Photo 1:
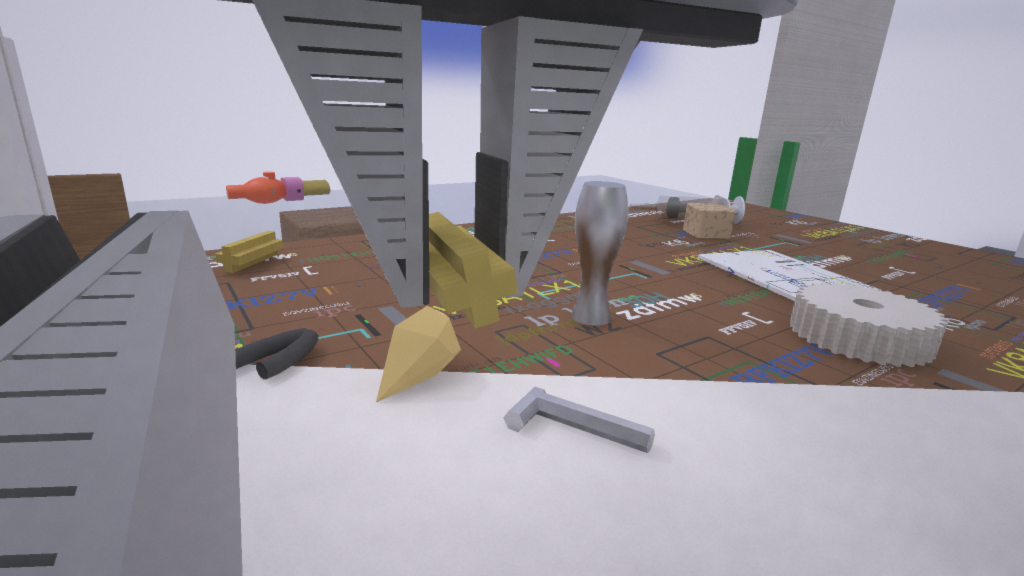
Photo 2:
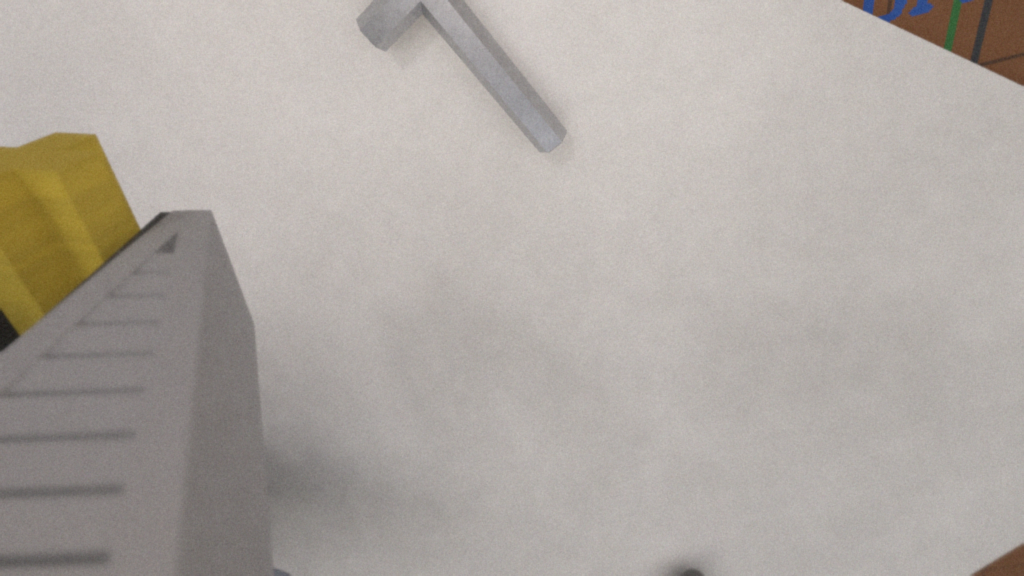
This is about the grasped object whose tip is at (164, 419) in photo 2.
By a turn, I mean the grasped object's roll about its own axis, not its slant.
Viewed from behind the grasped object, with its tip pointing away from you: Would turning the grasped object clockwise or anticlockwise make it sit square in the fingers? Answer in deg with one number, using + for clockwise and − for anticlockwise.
-11.7
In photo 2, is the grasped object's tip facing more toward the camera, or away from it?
away
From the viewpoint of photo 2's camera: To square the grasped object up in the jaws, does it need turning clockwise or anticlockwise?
anticlockwise
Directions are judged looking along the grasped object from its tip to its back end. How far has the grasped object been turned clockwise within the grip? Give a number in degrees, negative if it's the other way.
-11.7
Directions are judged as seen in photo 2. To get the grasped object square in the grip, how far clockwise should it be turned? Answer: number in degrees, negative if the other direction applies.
-11.7
